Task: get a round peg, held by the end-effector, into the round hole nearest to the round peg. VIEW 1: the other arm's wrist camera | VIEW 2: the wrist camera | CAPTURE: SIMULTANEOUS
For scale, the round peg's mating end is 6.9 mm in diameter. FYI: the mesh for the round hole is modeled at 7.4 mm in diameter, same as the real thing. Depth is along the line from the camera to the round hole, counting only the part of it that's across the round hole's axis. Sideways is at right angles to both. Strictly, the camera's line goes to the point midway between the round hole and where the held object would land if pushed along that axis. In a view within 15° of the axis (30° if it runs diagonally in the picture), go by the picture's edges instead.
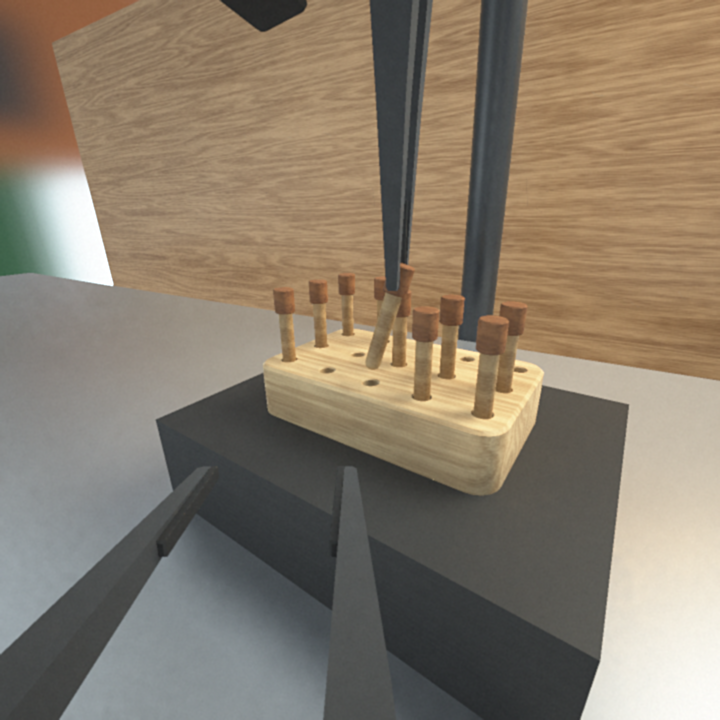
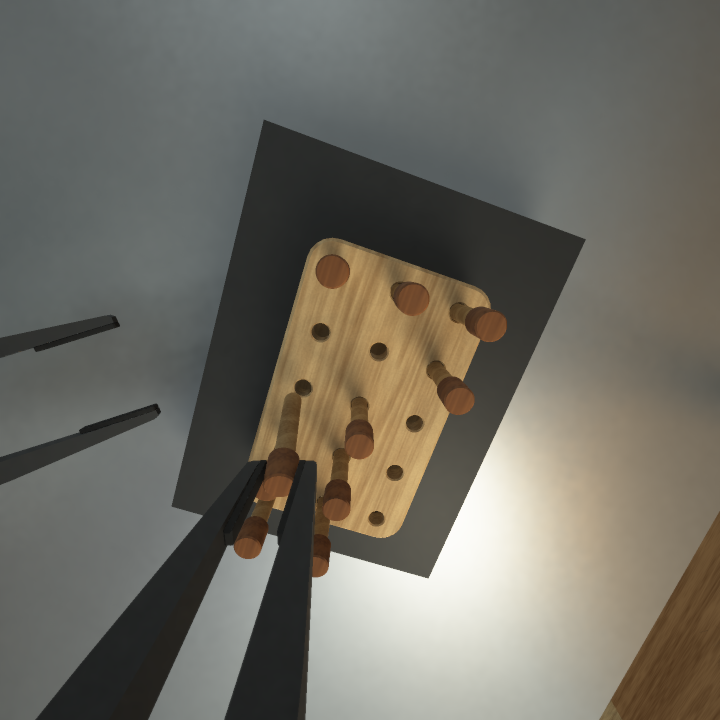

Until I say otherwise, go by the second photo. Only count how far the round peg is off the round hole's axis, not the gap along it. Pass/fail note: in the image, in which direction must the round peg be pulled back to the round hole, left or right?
Right

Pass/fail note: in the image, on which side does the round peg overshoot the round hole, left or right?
Left

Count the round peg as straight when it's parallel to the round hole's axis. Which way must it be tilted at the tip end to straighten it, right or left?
right

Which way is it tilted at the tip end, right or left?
left

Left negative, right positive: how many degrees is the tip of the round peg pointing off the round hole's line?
-11°

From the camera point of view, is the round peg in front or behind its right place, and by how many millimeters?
Behind, 2.0 mm

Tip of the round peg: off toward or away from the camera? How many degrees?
Toward, 12°

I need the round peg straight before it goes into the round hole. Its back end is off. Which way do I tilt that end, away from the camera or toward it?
Toward the camera.

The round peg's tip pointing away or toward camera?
toward
